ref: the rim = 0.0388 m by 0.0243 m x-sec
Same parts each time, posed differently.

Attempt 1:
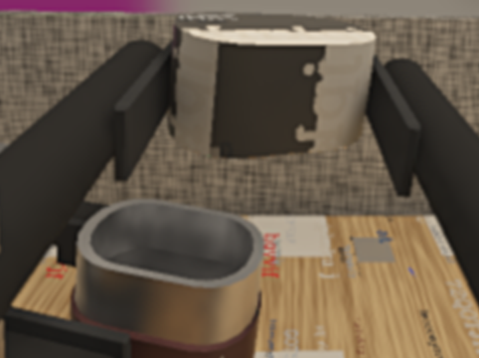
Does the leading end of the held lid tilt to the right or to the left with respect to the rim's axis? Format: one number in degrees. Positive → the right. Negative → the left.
1
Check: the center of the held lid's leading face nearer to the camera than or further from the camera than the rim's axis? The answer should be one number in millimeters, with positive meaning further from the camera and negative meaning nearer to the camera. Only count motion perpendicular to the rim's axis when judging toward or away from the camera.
7
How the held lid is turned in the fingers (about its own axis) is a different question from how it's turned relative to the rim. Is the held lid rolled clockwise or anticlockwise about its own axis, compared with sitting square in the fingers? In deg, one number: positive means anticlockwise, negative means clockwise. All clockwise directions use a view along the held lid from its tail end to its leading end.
22
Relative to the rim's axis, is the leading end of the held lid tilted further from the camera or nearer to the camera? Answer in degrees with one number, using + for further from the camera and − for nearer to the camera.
0
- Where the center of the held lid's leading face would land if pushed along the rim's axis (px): (255, 223)
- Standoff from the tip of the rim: 24 mm

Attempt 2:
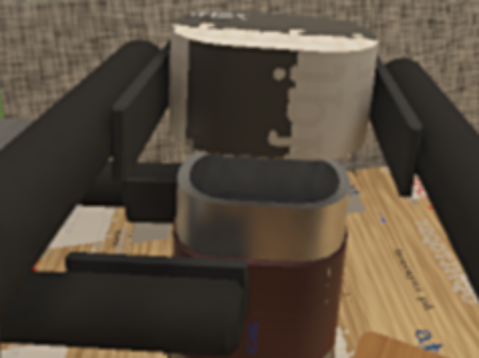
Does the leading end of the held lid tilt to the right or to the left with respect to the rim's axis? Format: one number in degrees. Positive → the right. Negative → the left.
0
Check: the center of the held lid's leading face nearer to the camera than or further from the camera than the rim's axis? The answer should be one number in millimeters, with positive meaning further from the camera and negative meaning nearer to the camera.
0
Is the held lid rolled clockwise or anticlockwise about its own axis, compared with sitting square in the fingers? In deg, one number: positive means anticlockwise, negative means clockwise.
0
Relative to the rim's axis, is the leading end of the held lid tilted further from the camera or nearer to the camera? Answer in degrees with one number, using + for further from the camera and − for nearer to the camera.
0
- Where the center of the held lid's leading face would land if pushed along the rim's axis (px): (265, 174)
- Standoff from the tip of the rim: 12 mm

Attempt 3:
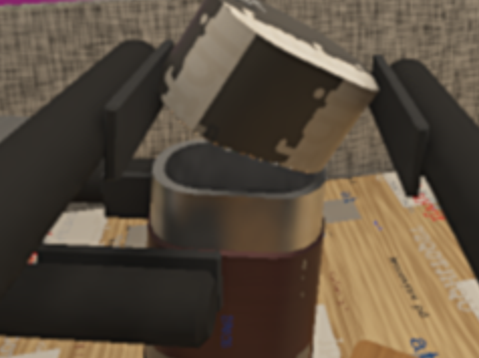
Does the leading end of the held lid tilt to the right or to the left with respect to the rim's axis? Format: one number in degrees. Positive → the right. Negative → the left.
-28
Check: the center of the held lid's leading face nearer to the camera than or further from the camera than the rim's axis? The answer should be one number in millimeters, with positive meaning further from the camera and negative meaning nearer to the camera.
0
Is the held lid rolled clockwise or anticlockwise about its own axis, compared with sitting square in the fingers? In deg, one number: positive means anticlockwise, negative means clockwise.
24
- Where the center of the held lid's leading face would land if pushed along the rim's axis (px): (242, 165)
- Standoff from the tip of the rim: 11 mm

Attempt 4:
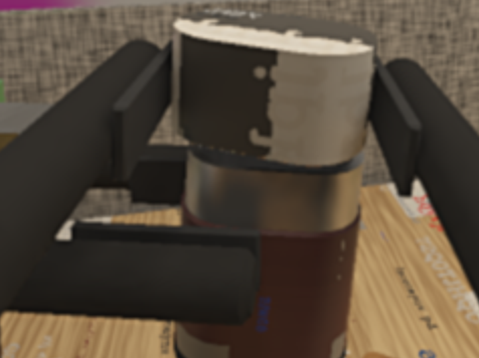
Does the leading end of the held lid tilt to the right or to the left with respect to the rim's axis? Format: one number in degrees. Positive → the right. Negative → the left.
0
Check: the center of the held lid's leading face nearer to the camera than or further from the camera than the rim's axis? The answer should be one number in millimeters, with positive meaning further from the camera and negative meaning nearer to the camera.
1
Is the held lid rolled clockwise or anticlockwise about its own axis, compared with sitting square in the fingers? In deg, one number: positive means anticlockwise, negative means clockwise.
-14
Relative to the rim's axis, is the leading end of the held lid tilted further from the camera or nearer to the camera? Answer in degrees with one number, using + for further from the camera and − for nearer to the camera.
3
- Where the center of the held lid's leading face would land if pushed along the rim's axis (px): (267, 143)
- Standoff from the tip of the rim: 4 mm

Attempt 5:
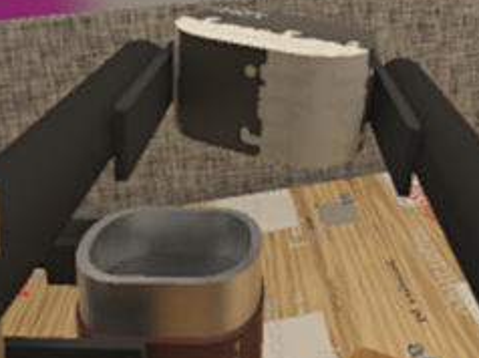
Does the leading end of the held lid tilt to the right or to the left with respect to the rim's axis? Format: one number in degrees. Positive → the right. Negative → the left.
-2
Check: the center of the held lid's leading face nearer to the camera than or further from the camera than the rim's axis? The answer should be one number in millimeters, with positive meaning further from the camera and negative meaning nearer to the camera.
5
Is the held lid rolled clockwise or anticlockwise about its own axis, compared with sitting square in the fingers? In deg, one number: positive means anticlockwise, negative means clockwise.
-22
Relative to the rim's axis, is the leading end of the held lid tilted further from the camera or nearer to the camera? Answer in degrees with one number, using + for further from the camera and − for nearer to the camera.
0
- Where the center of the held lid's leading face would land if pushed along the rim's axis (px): (266, 221)
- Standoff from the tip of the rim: 24 mm

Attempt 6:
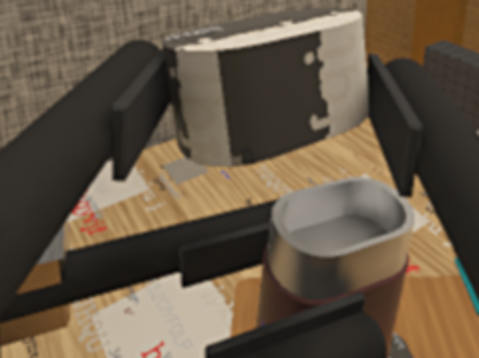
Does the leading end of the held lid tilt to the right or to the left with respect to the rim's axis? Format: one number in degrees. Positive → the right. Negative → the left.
13
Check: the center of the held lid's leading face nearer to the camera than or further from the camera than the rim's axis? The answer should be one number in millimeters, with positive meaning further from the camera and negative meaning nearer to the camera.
-12
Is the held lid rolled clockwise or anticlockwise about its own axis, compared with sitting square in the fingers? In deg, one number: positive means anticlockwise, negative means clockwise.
30
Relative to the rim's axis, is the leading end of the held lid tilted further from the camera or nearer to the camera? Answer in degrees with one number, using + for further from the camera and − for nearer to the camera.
-6
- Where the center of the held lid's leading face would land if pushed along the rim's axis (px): (264, 231)
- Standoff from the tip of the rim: 29 mm

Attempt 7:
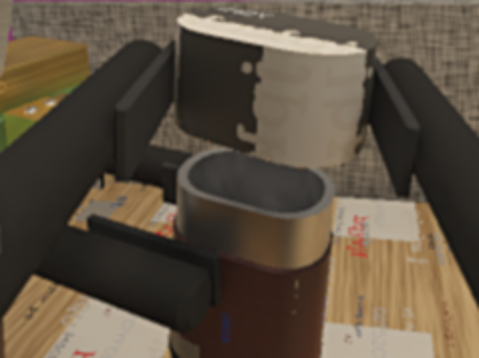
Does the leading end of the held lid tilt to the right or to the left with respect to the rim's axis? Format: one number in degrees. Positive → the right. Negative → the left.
-1
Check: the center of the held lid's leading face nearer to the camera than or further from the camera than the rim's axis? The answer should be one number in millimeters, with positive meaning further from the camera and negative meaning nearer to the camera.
-7
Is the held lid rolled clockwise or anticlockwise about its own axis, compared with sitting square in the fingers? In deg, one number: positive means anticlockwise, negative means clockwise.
-25
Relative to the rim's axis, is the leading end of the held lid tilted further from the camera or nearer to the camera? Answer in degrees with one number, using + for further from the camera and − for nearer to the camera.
-1
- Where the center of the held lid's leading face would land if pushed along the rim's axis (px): (263, 196)
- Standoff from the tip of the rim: 18 mm
